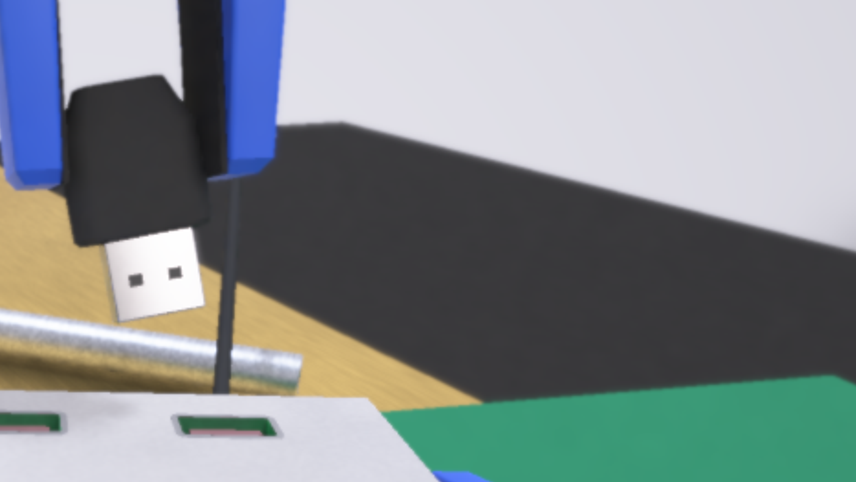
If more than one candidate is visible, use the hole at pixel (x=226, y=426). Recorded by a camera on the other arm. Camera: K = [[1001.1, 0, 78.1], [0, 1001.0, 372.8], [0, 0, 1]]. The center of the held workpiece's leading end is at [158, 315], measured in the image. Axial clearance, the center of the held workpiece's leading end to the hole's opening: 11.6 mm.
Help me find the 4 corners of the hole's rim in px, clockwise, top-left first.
[176, 416], [267, 418], [278, 436], [183, 434]
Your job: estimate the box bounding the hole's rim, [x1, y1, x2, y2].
[176, 416, 278, 436]
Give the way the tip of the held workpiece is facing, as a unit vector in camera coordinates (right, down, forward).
[0.18, 0.98, 0.08]
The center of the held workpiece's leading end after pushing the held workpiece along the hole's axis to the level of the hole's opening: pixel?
[151, 405]
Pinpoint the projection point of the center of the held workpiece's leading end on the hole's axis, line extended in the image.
[236, 332]
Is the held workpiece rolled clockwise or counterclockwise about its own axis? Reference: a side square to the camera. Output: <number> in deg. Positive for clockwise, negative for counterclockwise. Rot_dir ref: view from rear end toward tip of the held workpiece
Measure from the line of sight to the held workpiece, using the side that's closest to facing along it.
-11
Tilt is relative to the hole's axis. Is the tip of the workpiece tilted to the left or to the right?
The tip is tilted to the right.
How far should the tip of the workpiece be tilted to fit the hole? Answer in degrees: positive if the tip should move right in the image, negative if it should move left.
-15°
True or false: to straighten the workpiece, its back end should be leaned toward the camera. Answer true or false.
true
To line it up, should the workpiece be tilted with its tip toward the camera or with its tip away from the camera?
Tilt it 14° with its tip away from the camera.
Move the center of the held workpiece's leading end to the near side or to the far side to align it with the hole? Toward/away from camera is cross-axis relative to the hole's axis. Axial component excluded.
Near side
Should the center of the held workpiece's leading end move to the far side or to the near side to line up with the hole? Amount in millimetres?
Near side, 4 mm
